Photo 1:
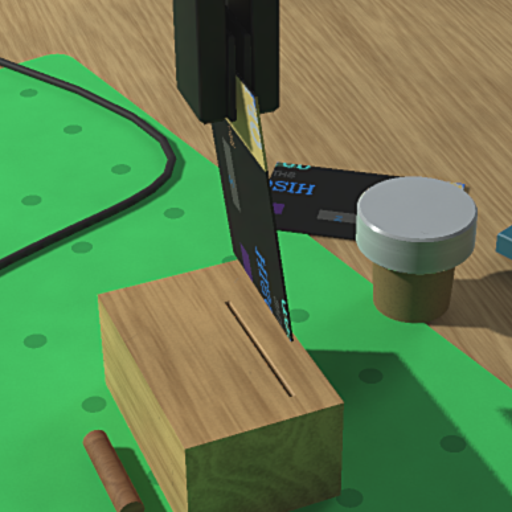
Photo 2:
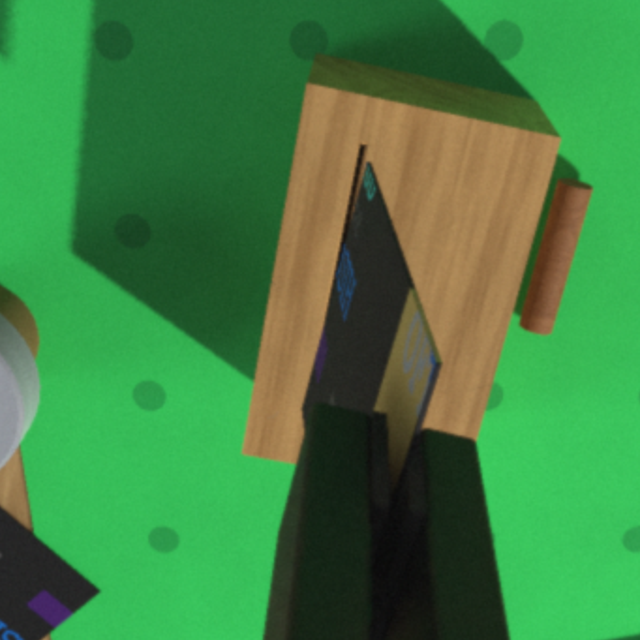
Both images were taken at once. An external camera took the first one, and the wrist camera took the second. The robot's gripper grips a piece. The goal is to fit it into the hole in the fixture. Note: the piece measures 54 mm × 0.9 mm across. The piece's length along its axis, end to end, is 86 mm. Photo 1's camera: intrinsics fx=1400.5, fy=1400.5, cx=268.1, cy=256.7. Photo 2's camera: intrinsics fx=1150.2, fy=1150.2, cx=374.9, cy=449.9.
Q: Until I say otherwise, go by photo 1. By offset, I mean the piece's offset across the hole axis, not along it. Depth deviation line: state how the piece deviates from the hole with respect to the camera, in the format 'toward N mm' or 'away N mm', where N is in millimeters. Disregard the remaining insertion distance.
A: toward 2.1 mm
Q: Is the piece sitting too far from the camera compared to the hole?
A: No
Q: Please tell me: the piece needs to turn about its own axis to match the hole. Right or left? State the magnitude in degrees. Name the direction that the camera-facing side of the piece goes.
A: 3° right
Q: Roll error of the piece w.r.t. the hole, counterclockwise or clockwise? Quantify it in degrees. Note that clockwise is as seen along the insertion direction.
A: 3° clockwise
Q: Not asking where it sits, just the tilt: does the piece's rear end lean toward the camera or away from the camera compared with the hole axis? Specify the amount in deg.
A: 1° toward
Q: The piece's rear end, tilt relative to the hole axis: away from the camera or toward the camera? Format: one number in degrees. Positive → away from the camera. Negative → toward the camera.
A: -1
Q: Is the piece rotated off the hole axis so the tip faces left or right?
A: right
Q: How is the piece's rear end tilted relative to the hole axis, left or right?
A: left
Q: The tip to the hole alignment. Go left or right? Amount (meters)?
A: 0.0015 m left
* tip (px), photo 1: (262, 295)
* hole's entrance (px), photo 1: (258, 346)
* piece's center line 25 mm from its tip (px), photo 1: (251, 231)
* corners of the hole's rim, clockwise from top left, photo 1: (226, 304), (230, 303), (292, 392), (288, 394)
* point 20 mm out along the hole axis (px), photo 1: (257, 298)
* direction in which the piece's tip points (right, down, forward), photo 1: [0.13, 0.81, 0.58]
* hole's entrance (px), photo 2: (337, 268)
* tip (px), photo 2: (334, 291)
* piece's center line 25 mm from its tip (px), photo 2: (344, 345)
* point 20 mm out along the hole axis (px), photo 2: (335, 299)
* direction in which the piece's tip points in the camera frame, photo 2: [-0.11, -0.51, 0.86]
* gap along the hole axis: 0.0227 m
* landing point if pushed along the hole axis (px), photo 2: (337, 256)
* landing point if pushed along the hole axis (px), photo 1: (262, 350)
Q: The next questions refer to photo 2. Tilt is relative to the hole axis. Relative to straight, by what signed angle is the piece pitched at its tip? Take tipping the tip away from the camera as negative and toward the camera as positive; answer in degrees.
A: +3°
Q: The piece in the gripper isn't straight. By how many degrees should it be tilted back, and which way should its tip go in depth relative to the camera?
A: 3°, tip away from the camera
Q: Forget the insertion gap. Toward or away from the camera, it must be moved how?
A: Away from the camera
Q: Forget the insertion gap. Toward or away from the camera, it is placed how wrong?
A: Too much toward the camera
